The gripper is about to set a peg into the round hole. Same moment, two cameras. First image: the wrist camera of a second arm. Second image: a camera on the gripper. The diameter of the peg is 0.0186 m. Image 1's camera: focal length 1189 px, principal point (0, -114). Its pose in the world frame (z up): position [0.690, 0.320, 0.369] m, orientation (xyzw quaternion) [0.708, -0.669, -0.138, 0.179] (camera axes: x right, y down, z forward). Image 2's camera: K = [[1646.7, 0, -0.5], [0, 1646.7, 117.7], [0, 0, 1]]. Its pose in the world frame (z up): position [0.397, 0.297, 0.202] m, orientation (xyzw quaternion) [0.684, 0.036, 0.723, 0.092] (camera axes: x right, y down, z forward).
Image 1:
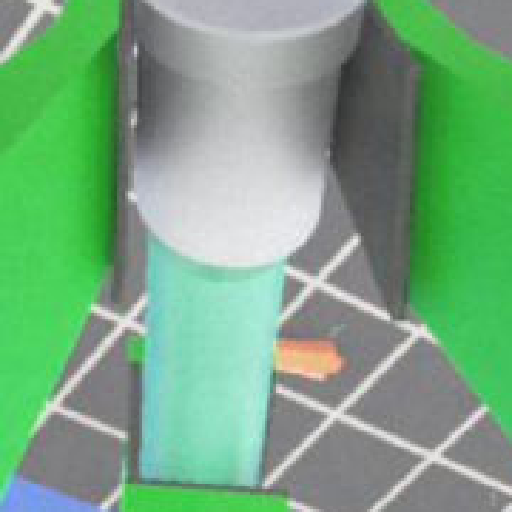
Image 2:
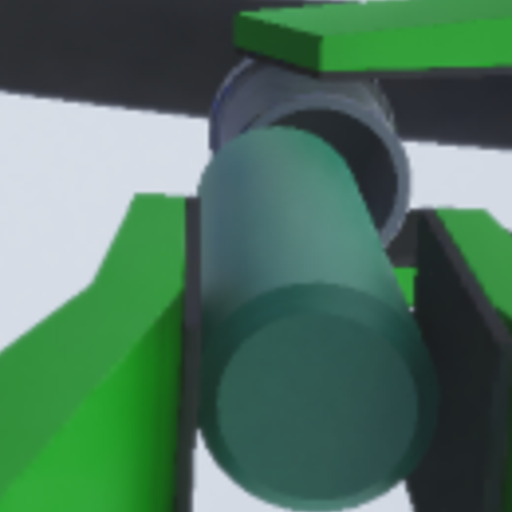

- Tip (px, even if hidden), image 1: (219, 214)
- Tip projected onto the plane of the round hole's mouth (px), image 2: (271, 183)
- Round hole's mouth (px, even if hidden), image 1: (225, 193)
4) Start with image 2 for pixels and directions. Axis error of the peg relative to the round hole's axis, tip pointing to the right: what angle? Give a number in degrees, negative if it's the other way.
0
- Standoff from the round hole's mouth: 10.5 mm
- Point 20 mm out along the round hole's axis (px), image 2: (330, 225)
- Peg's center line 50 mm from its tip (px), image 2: (301, 334)
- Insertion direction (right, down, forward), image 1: [-0.05, -0.82, -0.56]
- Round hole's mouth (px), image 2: (317, 185)
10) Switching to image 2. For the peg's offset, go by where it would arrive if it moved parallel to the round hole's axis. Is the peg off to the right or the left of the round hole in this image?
The left
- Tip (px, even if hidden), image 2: (275, 202)
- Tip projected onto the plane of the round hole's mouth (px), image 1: (223, 160)
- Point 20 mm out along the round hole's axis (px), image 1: (217, 294)
